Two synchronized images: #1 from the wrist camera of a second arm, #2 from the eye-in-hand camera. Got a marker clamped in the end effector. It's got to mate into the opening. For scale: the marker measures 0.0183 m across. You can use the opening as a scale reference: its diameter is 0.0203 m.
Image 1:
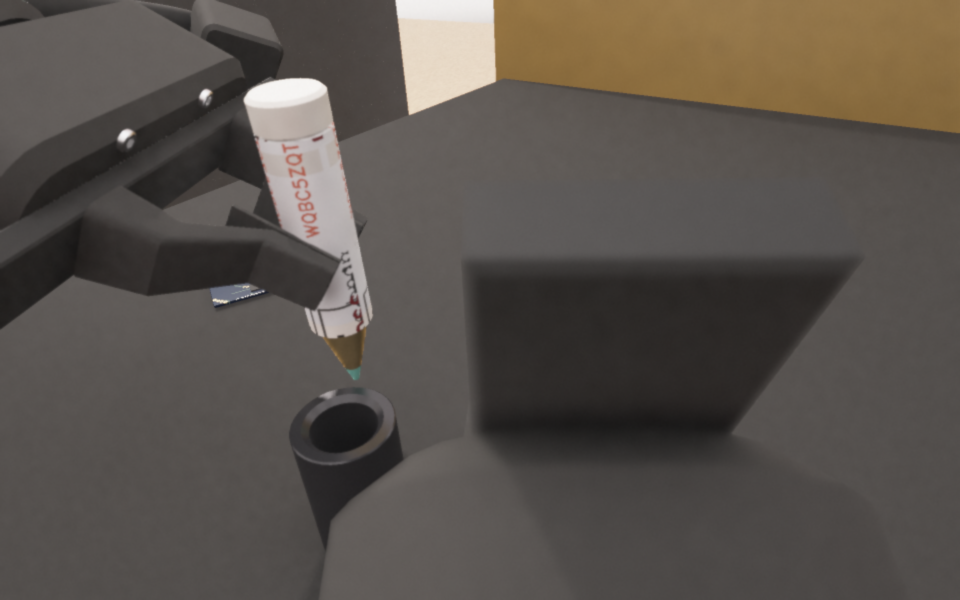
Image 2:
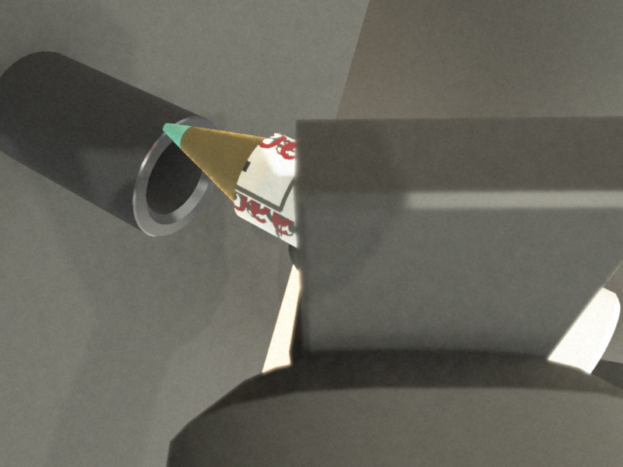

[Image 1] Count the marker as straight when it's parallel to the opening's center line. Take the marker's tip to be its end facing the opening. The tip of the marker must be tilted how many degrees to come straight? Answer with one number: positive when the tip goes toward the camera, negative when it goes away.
+3°
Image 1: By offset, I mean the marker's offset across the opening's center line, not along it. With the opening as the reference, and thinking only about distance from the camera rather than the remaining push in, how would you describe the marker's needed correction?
Closer to the camera
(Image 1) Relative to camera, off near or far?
Far
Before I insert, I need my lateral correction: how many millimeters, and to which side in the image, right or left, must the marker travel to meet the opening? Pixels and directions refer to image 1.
7 mm, left
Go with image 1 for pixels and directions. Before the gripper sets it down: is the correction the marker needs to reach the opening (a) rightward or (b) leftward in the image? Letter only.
b
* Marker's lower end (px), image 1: x=356, y=378
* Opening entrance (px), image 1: x=342, y=422
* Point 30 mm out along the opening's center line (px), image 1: x=322, y=340
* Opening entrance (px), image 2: x=182, y=178
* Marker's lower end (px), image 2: x=166, y=127
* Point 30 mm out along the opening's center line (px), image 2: x=286, y=231
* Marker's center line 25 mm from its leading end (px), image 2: x=263, y=177
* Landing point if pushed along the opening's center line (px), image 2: x=161, y=125
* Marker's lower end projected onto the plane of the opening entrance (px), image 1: x=356, y=380
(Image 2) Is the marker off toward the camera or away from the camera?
toward the camera
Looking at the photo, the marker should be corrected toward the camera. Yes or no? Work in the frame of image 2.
No
